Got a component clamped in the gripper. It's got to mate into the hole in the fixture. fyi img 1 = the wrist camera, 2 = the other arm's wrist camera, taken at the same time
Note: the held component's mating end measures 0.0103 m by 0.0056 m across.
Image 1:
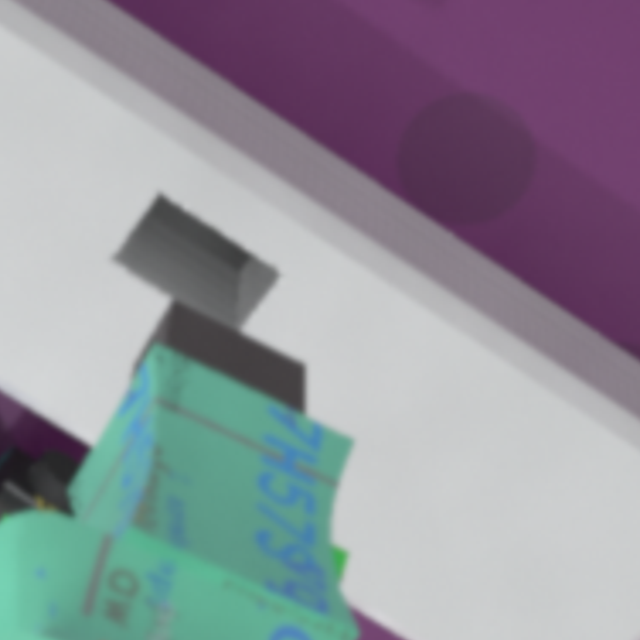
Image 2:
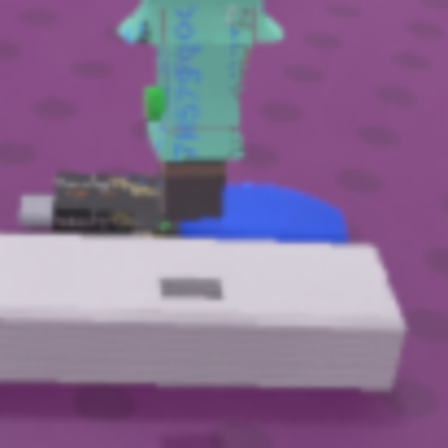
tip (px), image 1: (220, 361)
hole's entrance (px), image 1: (197, 267)
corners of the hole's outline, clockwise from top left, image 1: (159, 193), (283, 274), (234, 339), (111, 260)
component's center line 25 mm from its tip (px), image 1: (201, 572)
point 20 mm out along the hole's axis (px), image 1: (182, 383)
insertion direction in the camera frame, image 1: [0.00, -0.43, 0.90]
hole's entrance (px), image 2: (191, 287)
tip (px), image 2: (189, 213)
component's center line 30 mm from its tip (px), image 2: (200, 50)
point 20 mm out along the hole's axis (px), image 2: (203, 191)
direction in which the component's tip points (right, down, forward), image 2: [-0.03, 0.82, 0.56]
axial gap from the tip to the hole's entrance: 16.1 mm
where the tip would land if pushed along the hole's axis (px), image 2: (180, 291)
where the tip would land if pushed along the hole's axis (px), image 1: (229, 270)
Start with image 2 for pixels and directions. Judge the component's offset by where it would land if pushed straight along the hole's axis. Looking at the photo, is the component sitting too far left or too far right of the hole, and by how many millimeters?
Too far left, 1.8 mm
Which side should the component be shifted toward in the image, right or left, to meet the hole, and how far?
Right, 1.8 mm
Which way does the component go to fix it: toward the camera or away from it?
Away from the camera, 1.5 mm.
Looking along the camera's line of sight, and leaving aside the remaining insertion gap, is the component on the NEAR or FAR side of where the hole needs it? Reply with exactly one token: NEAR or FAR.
NEAR
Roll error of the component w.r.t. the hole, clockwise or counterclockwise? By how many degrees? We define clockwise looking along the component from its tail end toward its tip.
counterclockwise, 6°
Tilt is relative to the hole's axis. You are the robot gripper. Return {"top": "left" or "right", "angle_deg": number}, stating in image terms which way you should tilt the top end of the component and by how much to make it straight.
{"top": "right", "angle_deg": 3}
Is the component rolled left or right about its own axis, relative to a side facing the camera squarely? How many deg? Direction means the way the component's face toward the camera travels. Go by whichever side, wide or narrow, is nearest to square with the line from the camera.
Unclear from this view: probably between 13° left and 19° right. A closer look or another angle would help.
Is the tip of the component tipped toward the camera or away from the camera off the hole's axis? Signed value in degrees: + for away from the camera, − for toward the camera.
-3
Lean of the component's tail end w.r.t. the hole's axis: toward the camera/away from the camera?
away
